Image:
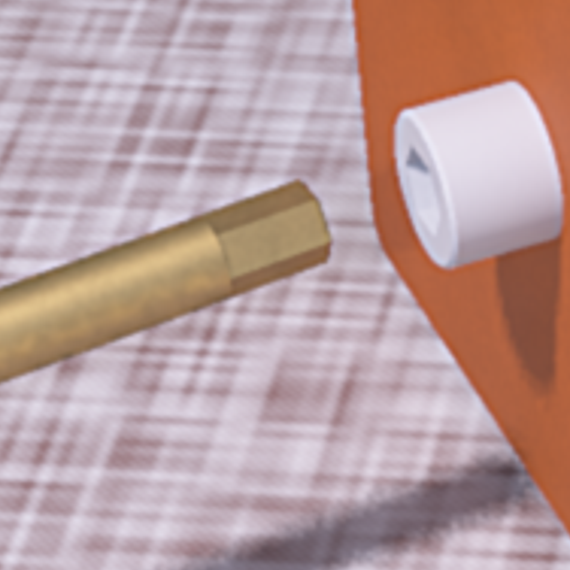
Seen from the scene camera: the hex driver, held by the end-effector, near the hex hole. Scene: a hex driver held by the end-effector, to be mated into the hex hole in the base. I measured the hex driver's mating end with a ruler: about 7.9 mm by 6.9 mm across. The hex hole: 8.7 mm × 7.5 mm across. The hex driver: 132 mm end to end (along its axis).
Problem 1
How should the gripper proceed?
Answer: Swing the hex driver's tail end 4° up in the image, pivoting on its tip. Roll it 3° clockwise, as seen from its tail end. Shift the hex driver 0.8 mm away from the camera. Then guide it straight in.
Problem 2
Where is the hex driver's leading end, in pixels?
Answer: (317, 219)
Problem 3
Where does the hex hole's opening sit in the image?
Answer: (422, 190)
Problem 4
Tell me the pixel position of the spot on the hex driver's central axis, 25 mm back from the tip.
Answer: (54, 315)
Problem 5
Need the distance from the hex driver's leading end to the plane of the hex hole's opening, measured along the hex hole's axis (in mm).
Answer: 10.2 mm
